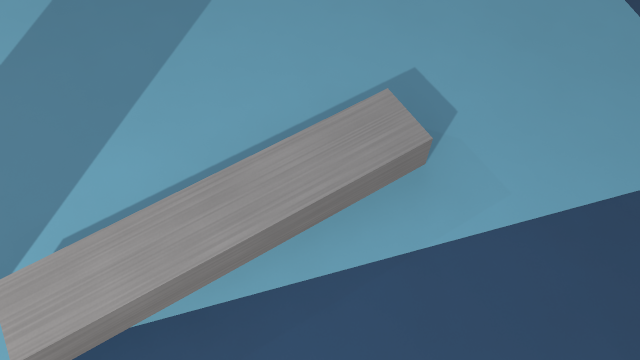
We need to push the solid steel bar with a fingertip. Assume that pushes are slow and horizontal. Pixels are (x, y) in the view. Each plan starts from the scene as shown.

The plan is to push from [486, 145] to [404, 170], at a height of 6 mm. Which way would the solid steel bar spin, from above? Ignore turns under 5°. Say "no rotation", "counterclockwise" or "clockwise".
no rotation

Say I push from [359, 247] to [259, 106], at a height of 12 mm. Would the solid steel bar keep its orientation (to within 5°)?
No.

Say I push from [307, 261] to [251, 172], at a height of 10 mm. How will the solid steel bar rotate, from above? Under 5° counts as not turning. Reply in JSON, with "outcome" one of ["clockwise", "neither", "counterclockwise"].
{"outcome": "counterclockwise"}
